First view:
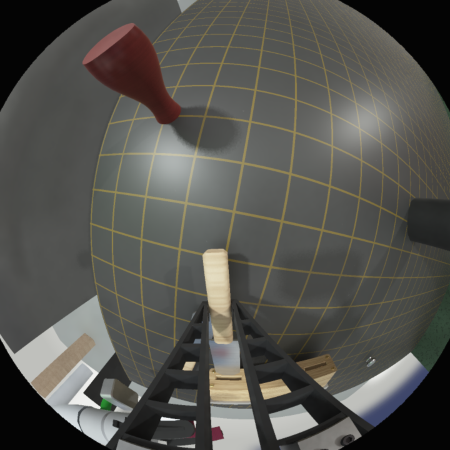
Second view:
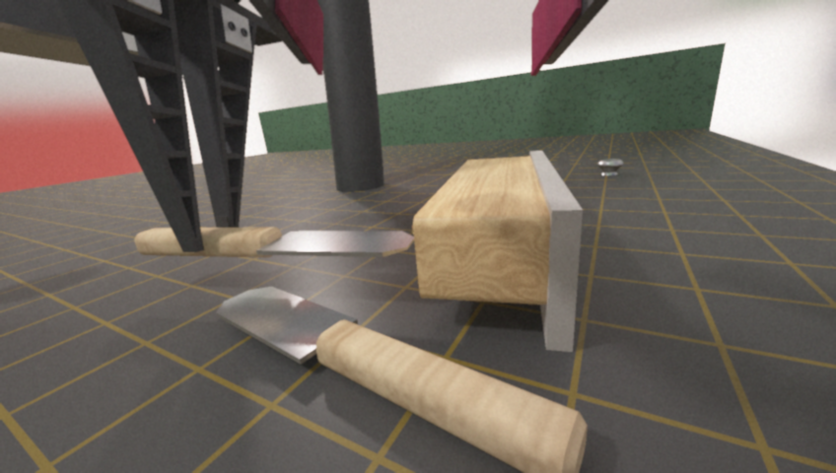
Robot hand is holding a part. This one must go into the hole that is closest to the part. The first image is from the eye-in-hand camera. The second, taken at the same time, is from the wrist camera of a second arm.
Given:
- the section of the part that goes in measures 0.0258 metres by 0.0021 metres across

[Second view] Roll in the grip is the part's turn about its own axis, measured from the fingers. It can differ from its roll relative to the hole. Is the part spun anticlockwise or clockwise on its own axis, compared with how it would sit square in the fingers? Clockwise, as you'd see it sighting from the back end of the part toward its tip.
clockwise
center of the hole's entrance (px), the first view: (228, 378)
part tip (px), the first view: (228, 374)
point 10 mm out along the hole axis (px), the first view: (228, 374)
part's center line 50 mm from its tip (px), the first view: (225, 351)
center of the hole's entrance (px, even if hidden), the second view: (431, 243)
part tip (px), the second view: (411, 243)
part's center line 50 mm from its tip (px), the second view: (306, 242)
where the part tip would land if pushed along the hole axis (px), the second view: (431, 243)
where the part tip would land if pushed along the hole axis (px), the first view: (228, 378)
